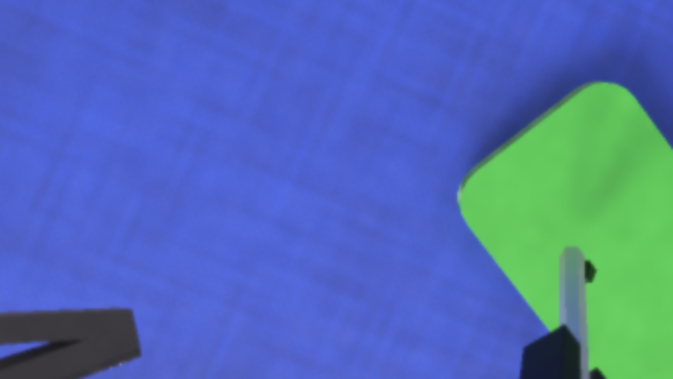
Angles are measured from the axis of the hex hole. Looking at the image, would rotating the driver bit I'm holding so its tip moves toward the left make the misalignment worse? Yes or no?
No

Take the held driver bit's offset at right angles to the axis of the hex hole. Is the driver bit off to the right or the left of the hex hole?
It's off to the left.

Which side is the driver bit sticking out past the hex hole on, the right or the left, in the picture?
left

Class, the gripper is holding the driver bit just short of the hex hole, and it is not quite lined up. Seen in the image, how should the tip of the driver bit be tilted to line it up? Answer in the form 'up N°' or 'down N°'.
down 17°

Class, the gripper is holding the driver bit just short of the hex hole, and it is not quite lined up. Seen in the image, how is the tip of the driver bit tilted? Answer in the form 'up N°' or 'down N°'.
up 17°

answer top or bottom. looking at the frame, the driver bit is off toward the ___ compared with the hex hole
top
